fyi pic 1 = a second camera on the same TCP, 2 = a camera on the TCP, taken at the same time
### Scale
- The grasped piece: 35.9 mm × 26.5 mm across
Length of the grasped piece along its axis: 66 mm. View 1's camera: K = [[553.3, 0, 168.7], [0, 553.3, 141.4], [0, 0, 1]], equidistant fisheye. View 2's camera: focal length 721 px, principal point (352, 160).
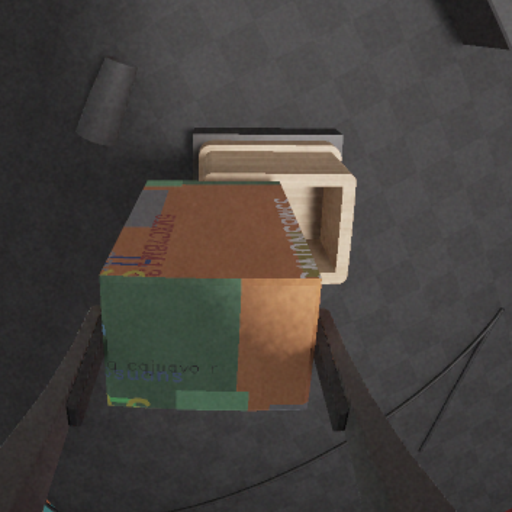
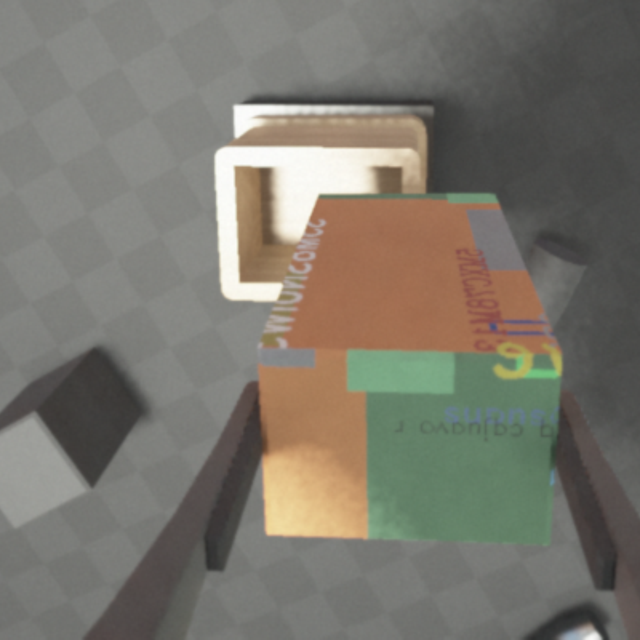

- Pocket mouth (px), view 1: (278, 231)
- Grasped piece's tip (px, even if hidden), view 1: (213, 226)
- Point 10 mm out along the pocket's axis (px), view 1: (282, 244)
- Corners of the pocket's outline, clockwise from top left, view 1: (216, 186), (343, 186), (335, 272), (214, 273)
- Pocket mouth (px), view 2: (318, 226)
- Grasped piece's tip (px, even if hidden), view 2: (405, 252)
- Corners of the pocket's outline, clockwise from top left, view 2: (232, 165), (402, 166), (401, 286), (238, 283)
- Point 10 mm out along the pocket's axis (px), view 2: (312, 240)
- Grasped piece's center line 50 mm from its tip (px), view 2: (406, 382)
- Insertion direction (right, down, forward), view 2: [0.08, -0.21, 0.97]
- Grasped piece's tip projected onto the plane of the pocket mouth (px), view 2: (405, 243)
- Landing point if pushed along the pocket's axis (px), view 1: (213, 219)

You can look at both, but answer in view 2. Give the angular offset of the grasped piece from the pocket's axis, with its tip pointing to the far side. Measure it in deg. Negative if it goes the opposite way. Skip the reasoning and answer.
-2

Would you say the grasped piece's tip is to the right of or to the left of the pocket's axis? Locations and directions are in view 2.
Right

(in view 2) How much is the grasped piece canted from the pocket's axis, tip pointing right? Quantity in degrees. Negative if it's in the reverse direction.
-1
